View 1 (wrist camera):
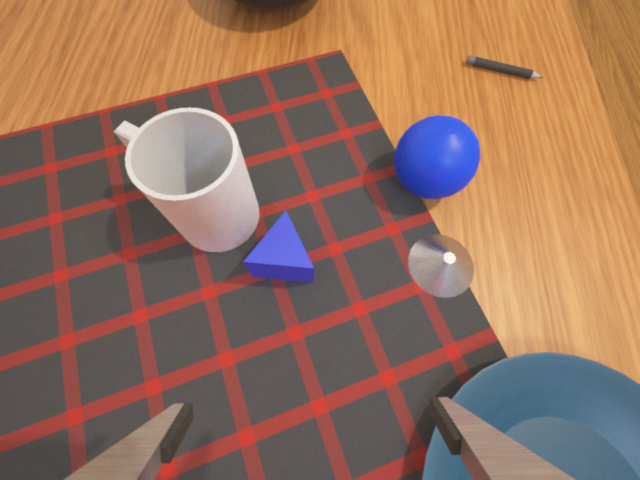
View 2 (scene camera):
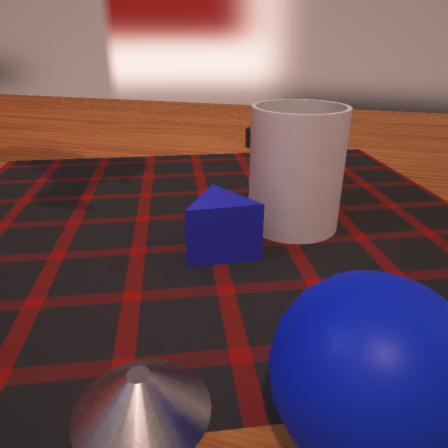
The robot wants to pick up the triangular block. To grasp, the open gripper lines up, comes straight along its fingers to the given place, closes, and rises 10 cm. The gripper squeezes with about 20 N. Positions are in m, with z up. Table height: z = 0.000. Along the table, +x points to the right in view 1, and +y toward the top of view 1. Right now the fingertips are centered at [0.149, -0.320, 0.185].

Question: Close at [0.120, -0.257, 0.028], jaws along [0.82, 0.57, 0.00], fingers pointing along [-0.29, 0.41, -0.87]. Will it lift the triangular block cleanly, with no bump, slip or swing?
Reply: No
